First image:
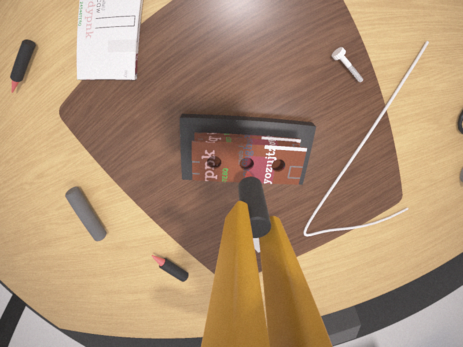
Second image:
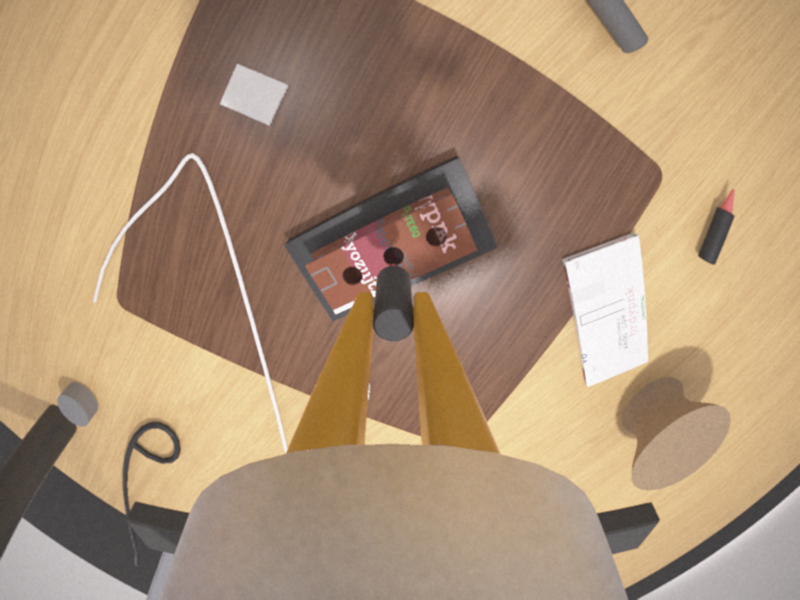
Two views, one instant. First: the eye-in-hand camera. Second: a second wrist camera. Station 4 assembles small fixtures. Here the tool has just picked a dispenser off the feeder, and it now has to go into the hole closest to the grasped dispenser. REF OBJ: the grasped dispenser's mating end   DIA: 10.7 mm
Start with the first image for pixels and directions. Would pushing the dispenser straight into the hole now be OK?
Yes. It's lined up and straight, so push it straight in.
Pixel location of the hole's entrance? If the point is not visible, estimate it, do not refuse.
x=246, y=164
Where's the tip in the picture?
x=248, y=172
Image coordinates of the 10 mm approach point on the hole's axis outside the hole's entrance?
x=247, y=170
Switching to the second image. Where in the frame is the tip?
x=393, y=266
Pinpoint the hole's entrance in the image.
x=393, y=256
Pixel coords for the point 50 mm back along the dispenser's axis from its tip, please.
x=393, y=315
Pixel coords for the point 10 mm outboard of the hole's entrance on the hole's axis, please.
x=393, y=263
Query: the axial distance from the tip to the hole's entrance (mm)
13.0 mm
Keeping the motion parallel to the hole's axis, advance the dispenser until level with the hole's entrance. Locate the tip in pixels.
x=393, y=256
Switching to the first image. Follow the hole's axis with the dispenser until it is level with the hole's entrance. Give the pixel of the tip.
x=246, y=164
